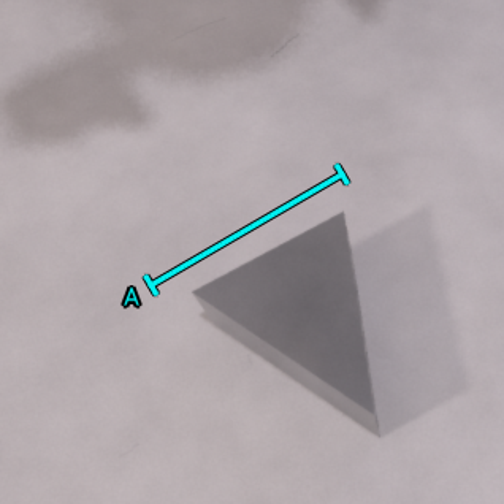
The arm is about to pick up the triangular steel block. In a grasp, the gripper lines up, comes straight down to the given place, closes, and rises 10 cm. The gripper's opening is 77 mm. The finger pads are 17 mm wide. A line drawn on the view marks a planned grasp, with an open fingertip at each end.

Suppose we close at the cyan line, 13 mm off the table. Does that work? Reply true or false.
false
